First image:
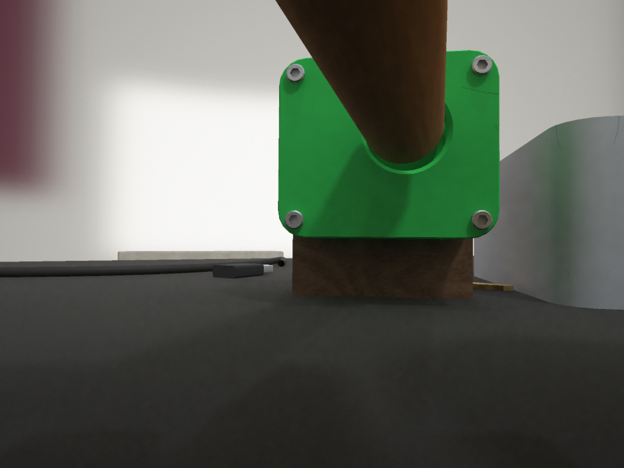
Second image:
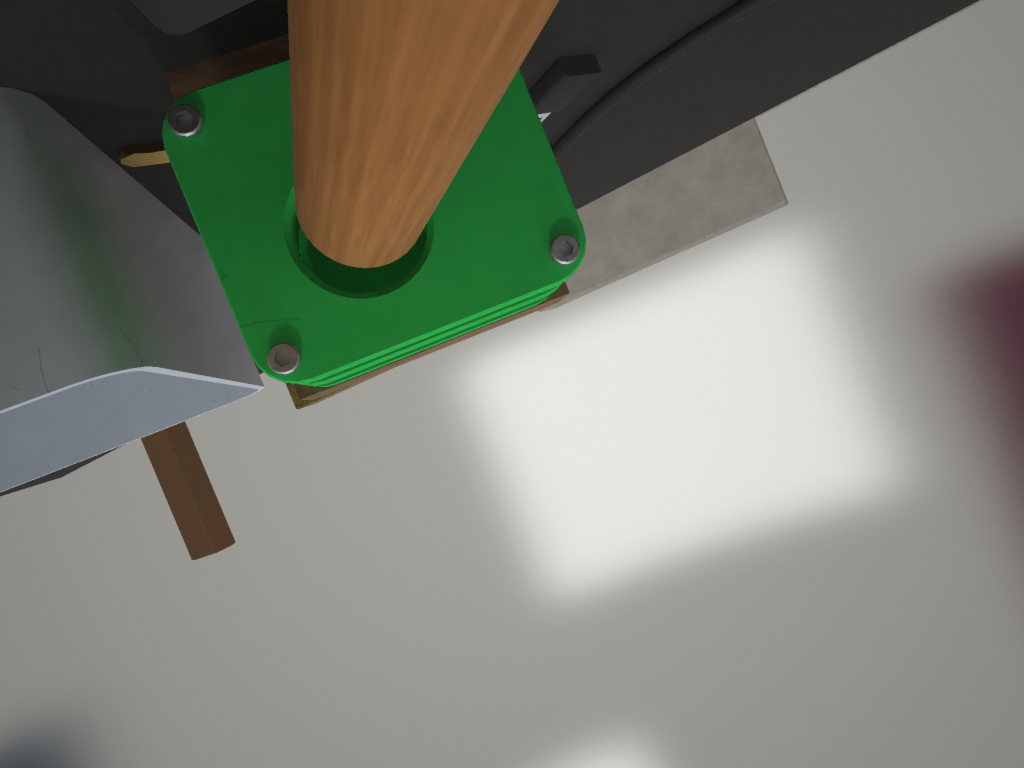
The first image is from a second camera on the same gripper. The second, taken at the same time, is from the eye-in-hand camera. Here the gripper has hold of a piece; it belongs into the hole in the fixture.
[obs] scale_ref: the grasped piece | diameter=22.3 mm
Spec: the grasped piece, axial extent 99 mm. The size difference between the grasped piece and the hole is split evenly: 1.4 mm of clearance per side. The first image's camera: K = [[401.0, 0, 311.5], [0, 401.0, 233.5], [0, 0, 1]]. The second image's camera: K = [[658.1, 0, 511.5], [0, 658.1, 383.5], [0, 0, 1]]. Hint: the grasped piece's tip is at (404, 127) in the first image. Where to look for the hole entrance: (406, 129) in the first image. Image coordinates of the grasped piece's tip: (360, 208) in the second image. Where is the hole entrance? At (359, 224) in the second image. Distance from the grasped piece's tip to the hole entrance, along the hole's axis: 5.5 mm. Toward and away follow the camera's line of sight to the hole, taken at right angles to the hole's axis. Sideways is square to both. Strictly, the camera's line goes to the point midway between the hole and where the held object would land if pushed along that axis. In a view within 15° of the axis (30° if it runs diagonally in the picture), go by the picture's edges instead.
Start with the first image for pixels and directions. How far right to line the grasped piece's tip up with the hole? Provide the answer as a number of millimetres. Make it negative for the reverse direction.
0.8
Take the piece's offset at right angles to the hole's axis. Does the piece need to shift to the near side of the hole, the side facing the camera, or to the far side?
far
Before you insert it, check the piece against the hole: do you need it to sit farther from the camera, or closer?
Farther
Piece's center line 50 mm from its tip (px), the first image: (379, 39)
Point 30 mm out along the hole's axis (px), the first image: (420, 92)
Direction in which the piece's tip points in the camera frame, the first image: [0.30, 0.05, 0.95]
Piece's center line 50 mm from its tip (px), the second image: (400, 56)
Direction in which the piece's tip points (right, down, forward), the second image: [-0.30, 0.07, 0.95]
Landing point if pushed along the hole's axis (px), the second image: (363, 217)
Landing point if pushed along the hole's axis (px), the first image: (402, 132)
